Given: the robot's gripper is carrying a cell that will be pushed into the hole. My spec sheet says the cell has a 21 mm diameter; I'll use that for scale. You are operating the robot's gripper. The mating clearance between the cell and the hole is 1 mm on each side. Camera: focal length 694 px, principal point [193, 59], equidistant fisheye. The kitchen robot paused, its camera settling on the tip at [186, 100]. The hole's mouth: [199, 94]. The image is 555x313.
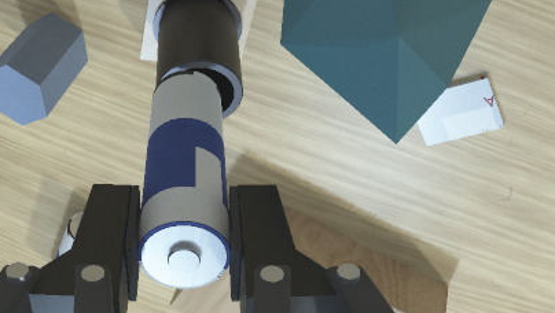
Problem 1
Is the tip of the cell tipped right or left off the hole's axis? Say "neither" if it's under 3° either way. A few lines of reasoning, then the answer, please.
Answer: Tip at [186, 100]
50 mm back along its center line: [184, 202]
If it were straight, that would be at [187, 232]
The difference has a component of 1.7 px left
At about 4.0 px/mm, that's 1.7 / 4.0 = 0.4 mm
Its back end leans asin(0.4 / 50) = 0° that way
Answer: neither

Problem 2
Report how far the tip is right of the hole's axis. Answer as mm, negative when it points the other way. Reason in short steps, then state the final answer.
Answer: Tip at [186, 100], hole at [199, 94]
Gap along the axis ≈ 11.6 mm
Pushed straight in, it lands at [186, 75]
Its miss has a component of 12.6 px left
Scale that way ≈ 3.1 px/mm
Offset = 12.6 / 3.1 = 4.1 mm
Answer: -4.1

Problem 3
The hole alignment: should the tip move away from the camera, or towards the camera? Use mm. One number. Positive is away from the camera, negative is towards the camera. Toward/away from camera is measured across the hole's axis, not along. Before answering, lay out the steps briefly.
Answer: Tip at [186, 100], hole at [199, 94]
Gap along the axis ≈ 11.6 mm
Pushed straight in, it lands at [186, 75]
Its miss has a component of 19.3 px towards the camera
Scale that way ≈ 2.32 px/mm
Offset = 19.3 / 2.32 = 8.3 mm
Answer: 8.3

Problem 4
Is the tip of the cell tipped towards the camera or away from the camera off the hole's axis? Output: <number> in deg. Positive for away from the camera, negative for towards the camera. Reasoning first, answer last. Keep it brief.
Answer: If it were straight, the cell would be seen about 43° from end-on
It's seen about 30° from end-on
Its back end leans 43 - 30 = 13° towards the camera, so its tip points away from the camera
Answer: 13
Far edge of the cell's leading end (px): [187, 128]
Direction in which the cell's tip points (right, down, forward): [0.00, -0.45, 0.89]
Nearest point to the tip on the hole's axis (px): [200, 119]
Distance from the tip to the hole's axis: 9.3 mm
